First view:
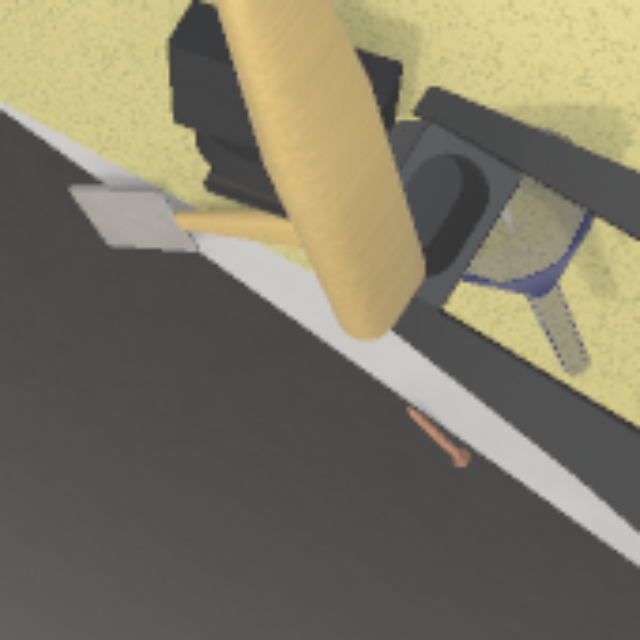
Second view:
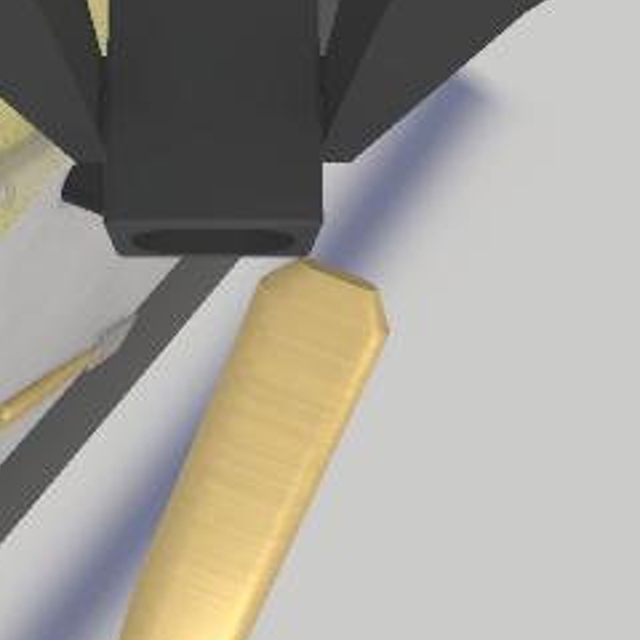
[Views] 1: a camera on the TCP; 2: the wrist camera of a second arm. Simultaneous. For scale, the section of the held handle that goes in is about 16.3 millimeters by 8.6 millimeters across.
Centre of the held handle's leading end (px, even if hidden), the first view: (386, 302)
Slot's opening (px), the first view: (435, 215)
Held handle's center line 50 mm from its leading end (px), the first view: (316, 119)
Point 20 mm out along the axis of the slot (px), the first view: (449, 227)
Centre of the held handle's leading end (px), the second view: (338, 273)
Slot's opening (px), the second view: (213, 242)
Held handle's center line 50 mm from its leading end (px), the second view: (188, 617)
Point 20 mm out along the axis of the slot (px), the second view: (213, 416)
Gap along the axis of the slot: 3.8 mm
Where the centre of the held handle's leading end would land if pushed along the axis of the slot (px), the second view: (337, 242)
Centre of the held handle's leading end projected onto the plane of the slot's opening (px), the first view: (384, 299)
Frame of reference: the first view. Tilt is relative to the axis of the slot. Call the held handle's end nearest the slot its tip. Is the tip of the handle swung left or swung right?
It's swung right.
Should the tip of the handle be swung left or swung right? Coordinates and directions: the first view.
It should be swung left.
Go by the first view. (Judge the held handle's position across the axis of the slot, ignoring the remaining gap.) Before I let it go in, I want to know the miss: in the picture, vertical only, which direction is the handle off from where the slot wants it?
Down
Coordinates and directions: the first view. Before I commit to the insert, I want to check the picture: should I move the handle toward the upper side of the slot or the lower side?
Move it toward the upper side in the picture.
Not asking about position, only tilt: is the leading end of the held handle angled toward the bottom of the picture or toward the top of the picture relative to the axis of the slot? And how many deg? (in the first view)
Down, 32°
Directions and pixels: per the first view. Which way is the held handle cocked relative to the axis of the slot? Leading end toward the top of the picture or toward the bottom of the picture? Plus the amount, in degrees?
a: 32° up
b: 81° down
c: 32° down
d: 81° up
c
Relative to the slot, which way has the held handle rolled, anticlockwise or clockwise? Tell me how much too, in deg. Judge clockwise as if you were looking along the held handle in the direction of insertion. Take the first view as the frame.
Anticlockwise, 1°
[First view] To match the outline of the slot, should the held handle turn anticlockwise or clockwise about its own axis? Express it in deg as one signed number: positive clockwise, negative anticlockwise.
1
